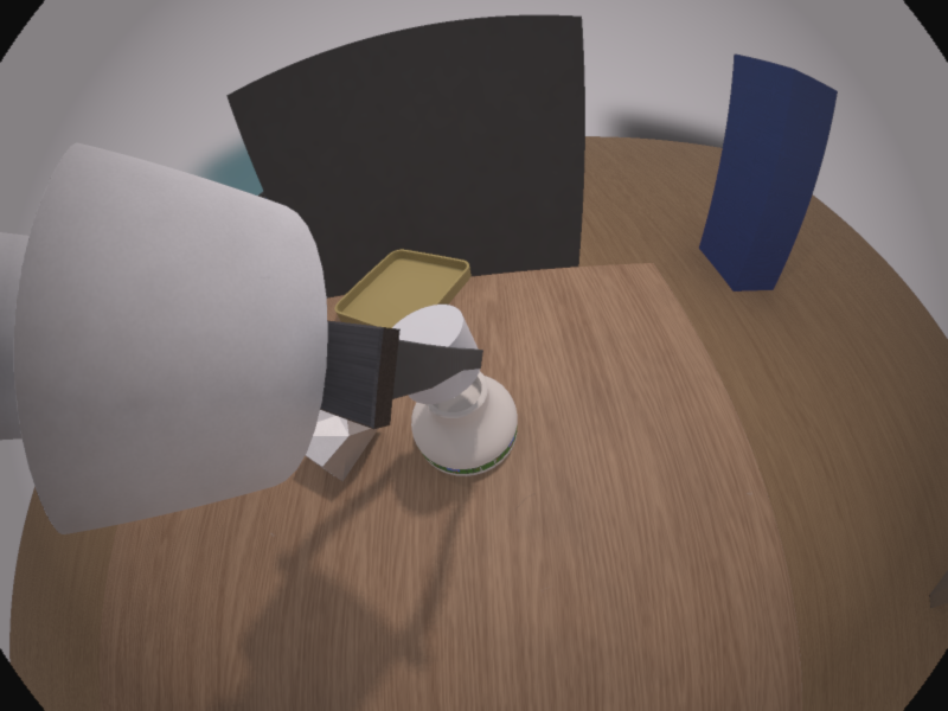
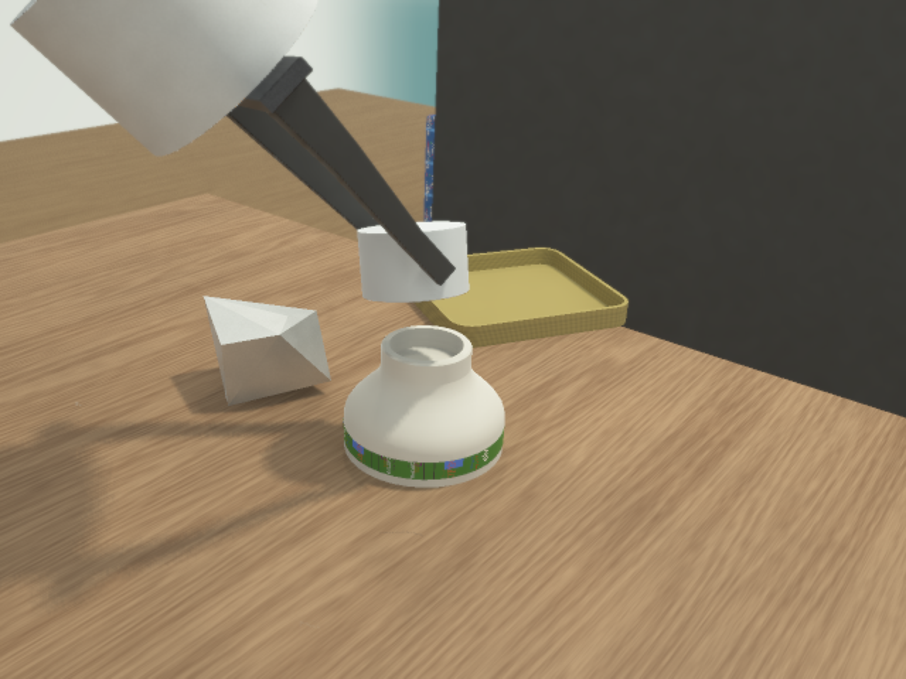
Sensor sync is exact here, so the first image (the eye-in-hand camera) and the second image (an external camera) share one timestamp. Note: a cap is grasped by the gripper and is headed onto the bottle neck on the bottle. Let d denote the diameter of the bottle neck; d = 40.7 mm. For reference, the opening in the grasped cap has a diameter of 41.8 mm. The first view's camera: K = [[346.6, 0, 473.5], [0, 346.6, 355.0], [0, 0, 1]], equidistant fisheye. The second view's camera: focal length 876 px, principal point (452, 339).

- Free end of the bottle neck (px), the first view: (454, 389)
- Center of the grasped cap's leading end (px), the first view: (442, 371)
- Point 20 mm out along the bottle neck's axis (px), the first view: (449, 369)
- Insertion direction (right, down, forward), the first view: [0.12, 0.65, 0.75]
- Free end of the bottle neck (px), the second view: (426, 343)
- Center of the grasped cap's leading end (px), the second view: (415, 292)
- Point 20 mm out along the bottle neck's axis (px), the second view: (428, 302)
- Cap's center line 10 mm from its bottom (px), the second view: (414, 269)
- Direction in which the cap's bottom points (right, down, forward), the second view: [0.06, 0.97, 0.22]
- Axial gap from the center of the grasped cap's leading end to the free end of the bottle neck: 25.4 mm
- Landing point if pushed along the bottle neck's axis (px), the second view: (414, 345)
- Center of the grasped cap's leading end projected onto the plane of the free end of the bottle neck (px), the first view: (450, 396)
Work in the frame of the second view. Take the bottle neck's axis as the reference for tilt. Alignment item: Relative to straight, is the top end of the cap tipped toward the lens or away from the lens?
The top end is tipped 13° away from the lens.
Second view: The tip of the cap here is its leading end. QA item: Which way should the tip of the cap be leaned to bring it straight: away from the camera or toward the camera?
The tip should be leaned 13° away from the camera.
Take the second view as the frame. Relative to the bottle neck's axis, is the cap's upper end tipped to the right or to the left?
Left
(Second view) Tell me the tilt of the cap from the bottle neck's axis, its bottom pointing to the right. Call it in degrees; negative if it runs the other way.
+5
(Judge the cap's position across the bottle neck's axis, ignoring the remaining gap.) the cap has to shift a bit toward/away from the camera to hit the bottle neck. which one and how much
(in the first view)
away, 4.4 mm
